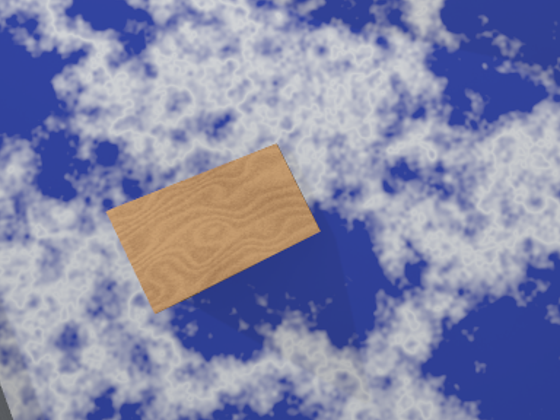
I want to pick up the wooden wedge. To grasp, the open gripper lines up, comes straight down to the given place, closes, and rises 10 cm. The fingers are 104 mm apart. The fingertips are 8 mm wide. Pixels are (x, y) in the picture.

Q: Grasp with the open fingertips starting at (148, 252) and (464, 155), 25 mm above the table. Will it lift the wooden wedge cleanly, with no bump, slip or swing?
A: No.
